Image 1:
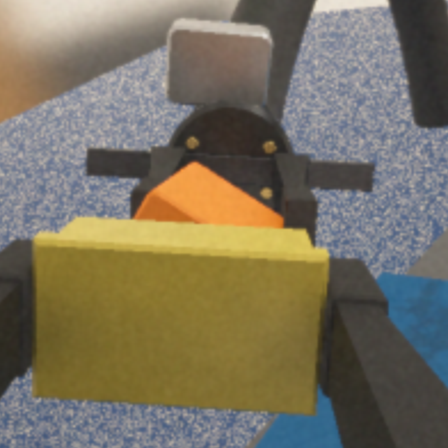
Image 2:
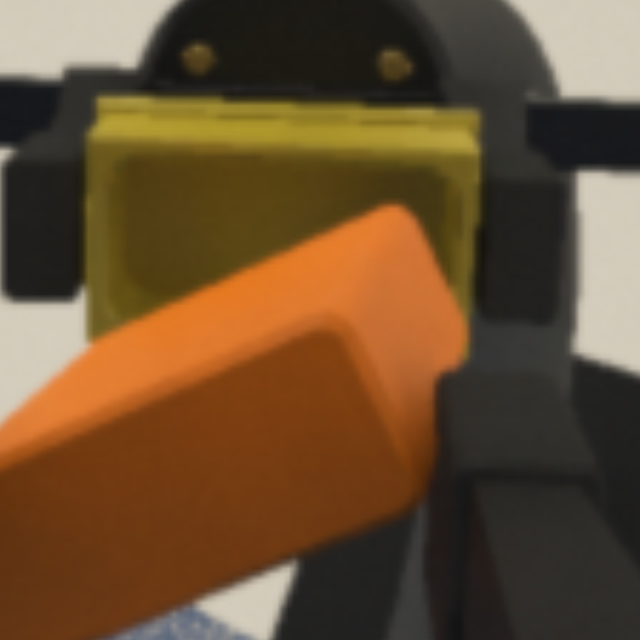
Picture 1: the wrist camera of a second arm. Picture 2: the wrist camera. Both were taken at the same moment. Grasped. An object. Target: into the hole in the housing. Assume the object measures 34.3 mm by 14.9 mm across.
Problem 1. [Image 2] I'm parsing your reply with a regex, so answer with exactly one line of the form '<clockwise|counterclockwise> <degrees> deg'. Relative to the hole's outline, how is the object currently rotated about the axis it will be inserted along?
counterclockwise 29 deg

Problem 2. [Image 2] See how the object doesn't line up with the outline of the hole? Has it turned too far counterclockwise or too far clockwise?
counterclockwise

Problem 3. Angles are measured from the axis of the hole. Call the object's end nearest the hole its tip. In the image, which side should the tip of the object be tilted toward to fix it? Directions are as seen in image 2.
Left

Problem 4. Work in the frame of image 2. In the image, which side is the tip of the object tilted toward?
Right

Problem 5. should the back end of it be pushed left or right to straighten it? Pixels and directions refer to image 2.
right

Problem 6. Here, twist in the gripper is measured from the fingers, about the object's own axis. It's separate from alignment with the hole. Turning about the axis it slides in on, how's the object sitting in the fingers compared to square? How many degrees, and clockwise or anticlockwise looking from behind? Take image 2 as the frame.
28 degrees anticlockwise

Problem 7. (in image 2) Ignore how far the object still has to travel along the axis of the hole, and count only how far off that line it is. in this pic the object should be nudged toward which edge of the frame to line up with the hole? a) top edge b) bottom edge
a

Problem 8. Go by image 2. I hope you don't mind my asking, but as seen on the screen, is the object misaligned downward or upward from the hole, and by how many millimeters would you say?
Downward, 2.5 mm

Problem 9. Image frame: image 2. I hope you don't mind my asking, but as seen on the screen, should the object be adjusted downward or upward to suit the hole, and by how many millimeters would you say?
Upward, 2.5 mm
